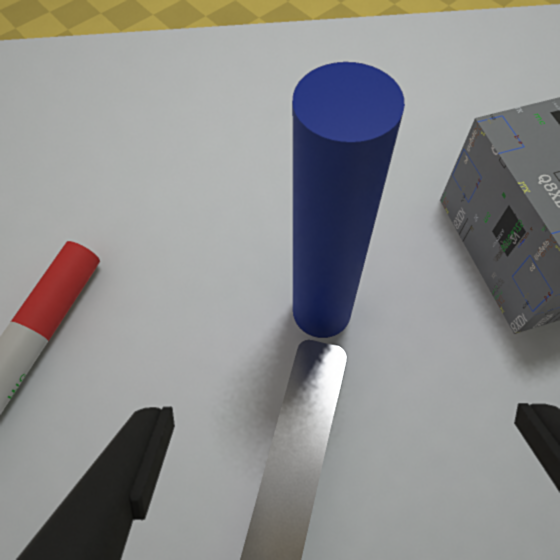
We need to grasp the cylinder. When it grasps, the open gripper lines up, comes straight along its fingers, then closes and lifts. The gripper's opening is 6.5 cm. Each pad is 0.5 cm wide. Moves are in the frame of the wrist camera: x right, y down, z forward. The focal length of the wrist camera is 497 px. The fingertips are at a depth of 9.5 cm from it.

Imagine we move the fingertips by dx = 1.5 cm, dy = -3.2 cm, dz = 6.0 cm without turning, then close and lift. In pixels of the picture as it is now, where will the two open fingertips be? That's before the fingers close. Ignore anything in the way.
(261, 260) and (470, 257)

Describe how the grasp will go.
A finger catches its edge, and pushes it aside.

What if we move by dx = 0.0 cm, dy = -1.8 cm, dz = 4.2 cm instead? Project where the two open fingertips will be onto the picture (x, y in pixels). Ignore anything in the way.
(206, 309) and (443, 306)

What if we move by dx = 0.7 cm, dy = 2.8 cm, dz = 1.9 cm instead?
(224, 513) and (508, 511)
